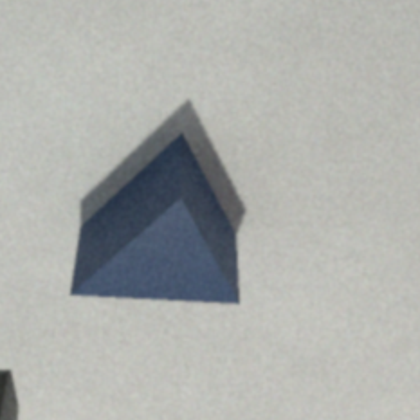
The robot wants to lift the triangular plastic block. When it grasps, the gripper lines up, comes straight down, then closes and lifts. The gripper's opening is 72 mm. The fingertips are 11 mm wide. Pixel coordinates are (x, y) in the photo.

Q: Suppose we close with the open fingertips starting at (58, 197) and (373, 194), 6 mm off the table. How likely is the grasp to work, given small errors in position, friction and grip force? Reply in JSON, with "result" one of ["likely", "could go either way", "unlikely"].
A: {"result": "could go either way"}
